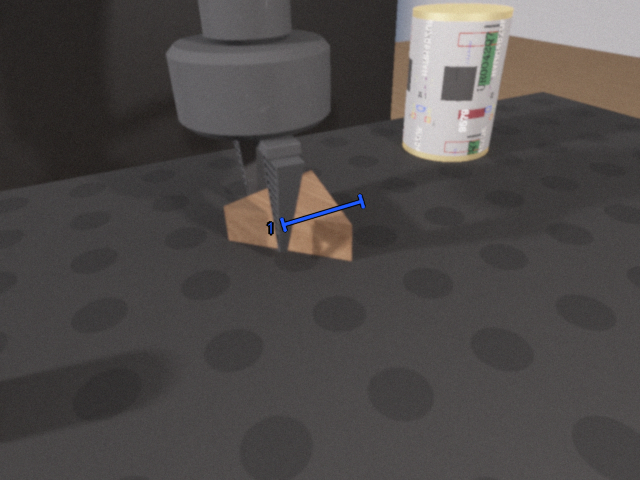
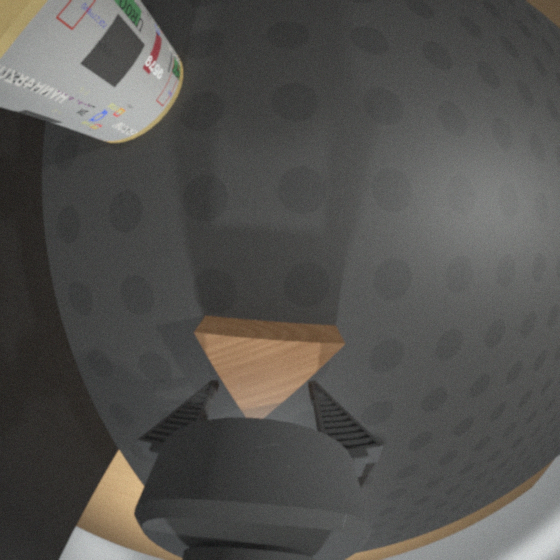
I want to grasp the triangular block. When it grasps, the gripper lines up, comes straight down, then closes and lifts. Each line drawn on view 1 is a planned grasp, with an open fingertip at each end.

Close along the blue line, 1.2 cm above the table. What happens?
A finger hits the triangular block on the way in.
